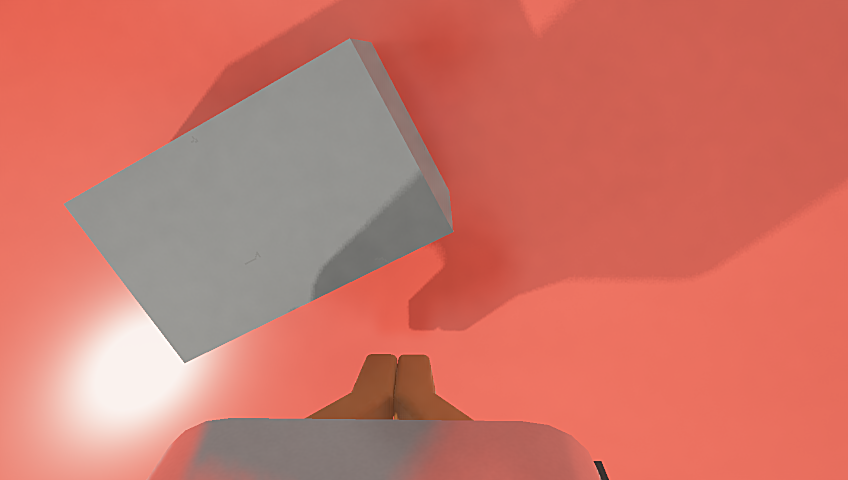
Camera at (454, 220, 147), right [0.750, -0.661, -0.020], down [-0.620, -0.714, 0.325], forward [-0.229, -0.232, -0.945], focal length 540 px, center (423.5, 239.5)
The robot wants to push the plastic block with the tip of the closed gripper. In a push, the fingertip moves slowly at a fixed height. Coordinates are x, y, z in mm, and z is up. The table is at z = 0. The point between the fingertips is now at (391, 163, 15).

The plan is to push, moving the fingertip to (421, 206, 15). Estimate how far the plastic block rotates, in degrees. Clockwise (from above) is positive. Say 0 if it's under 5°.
-24

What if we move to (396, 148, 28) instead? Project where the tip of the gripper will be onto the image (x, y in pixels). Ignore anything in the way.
(447, 422)
